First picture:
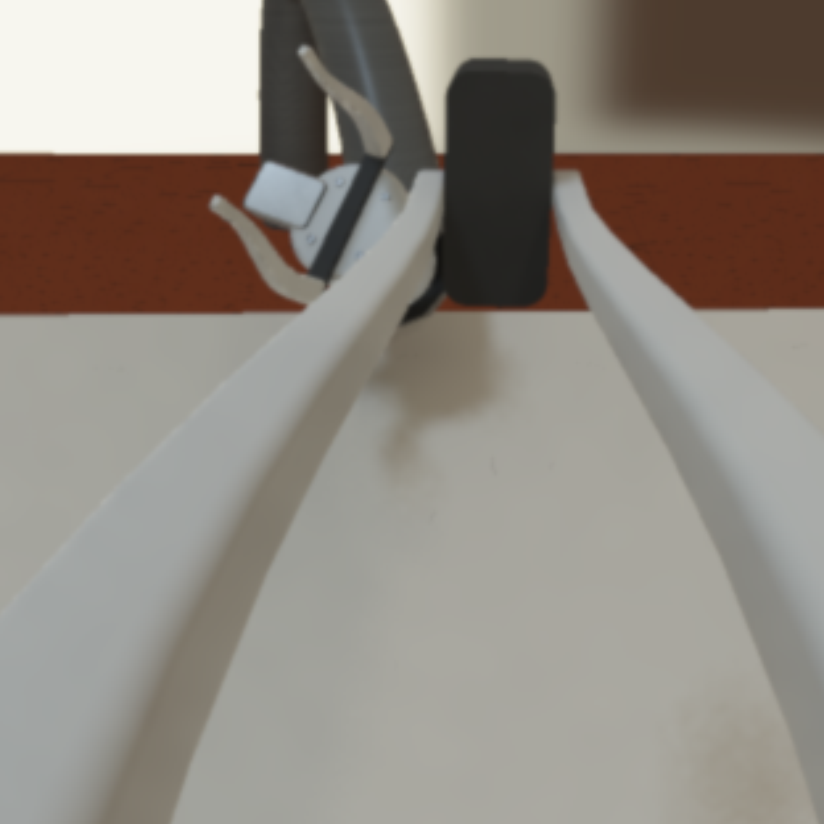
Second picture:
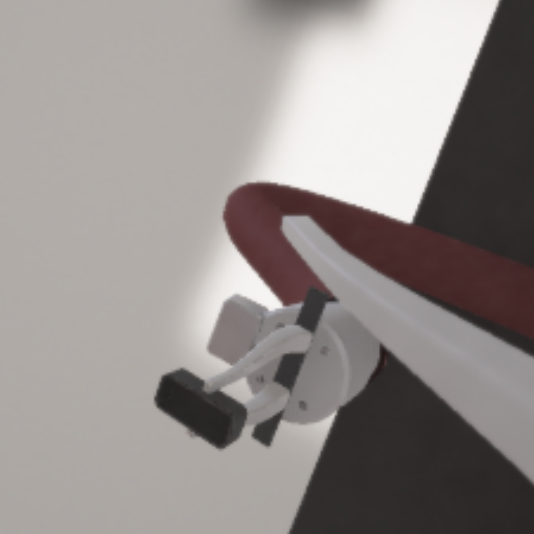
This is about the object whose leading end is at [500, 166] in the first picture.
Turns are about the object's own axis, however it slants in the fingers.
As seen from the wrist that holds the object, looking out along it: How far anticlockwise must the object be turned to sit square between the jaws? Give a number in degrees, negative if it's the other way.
+2
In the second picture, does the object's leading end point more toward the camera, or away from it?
toward
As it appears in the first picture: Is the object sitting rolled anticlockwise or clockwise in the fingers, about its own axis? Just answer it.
clockwise
